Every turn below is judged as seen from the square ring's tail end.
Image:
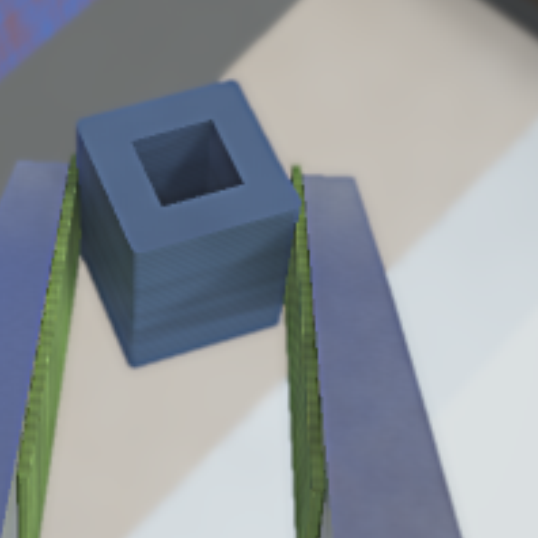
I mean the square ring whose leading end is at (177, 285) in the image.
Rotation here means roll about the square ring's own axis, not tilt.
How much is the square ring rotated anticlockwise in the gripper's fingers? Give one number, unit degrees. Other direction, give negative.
23

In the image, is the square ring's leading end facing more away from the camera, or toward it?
away
